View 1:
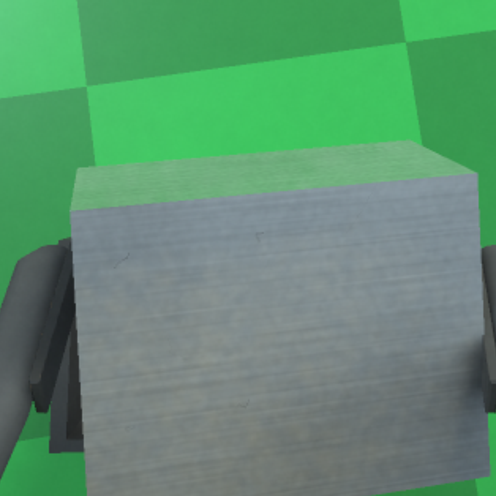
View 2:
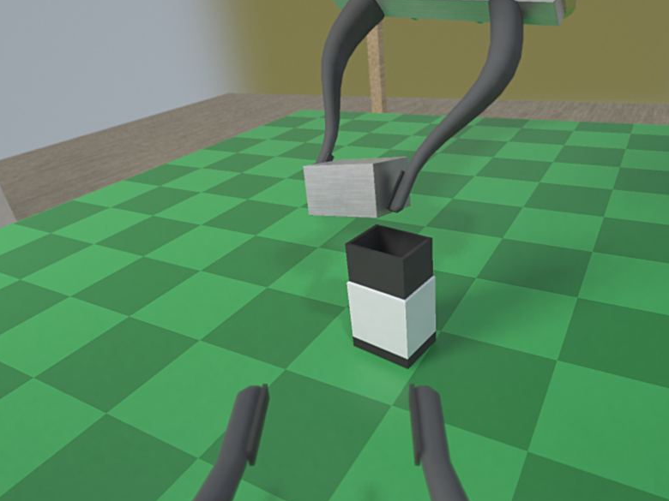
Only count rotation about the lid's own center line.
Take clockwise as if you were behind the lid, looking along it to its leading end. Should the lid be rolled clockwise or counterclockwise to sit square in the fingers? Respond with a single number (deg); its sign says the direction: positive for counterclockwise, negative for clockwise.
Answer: -2.9
